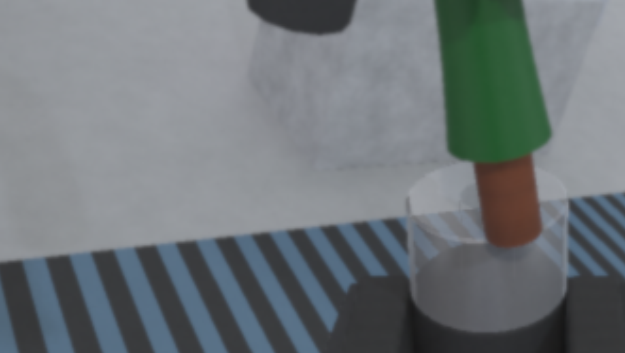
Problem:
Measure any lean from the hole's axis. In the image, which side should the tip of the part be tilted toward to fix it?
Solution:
Left
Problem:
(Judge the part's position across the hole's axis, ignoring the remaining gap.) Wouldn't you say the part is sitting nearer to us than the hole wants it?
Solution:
Yes
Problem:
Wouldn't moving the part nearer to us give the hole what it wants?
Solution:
No
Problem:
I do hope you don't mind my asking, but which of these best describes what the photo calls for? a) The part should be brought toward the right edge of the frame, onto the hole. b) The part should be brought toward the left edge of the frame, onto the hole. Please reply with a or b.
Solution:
b
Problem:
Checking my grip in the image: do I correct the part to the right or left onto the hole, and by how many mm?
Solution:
Left, 3.0 mm
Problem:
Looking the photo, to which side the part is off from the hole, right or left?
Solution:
Right
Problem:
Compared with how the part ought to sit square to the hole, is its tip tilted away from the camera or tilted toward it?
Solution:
Toward it
